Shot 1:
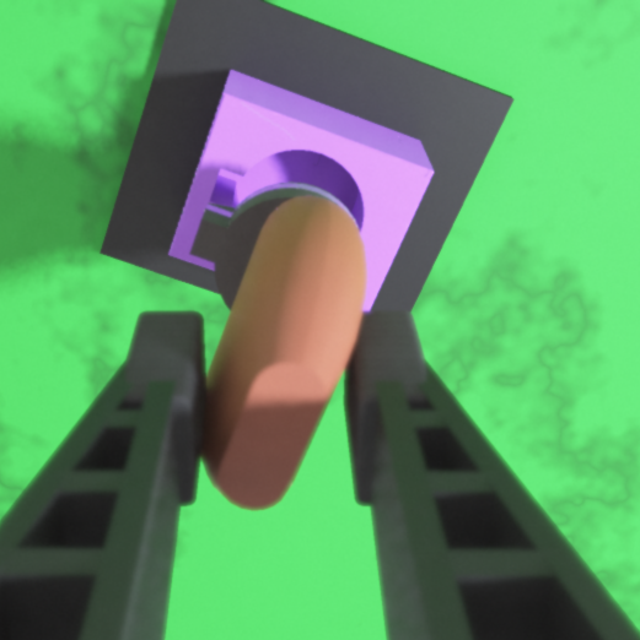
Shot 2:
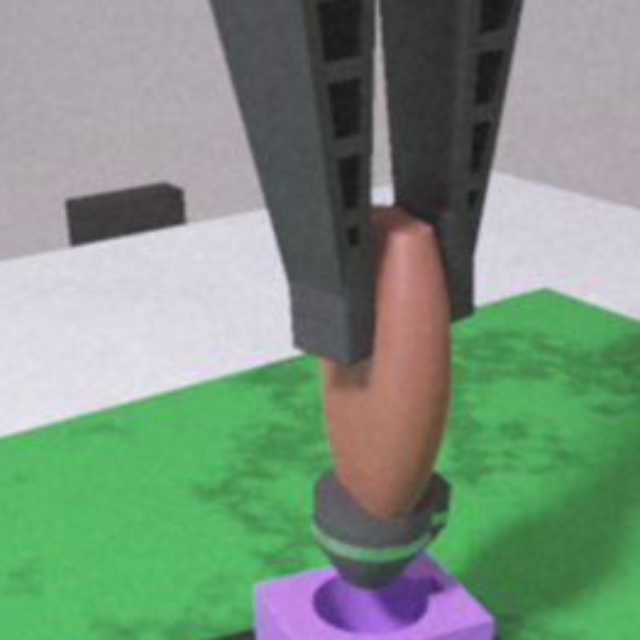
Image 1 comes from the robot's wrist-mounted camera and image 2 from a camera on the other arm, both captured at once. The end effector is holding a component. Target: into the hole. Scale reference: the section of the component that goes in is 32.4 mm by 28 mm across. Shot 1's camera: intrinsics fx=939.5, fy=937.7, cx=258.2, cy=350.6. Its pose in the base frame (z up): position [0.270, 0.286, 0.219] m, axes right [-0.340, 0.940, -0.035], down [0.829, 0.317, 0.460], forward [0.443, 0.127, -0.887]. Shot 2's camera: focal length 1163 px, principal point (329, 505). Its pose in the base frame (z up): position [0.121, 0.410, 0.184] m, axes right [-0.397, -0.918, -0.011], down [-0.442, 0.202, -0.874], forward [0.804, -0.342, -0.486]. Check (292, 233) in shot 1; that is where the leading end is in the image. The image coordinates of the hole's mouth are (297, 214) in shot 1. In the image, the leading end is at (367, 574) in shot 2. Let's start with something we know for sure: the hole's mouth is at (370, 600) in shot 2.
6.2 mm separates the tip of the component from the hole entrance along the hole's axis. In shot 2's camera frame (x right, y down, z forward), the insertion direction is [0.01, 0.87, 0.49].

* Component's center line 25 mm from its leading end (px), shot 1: (288, 274)
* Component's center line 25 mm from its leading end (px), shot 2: (374, 483)
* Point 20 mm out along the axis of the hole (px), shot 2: (371, 528)
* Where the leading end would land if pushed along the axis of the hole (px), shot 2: (367, 595)
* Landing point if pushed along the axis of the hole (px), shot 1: (293, 223)
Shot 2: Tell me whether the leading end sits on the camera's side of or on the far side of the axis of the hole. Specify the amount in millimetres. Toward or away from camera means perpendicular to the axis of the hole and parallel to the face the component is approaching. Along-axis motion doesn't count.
2.1 mm to the far side
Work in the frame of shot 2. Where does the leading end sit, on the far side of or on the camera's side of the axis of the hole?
Far side
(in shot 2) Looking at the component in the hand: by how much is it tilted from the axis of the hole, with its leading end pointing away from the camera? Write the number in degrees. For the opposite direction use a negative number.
1
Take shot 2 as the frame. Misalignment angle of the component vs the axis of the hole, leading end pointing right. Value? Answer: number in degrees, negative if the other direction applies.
-3
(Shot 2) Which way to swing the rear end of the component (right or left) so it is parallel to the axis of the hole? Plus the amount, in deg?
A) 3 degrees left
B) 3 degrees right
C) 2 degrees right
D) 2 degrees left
A
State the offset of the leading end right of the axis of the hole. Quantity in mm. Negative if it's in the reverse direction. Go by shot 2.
-0.8
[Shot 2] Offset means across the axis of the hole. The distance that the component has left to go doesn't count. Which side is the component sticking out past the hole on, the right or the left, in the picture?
left
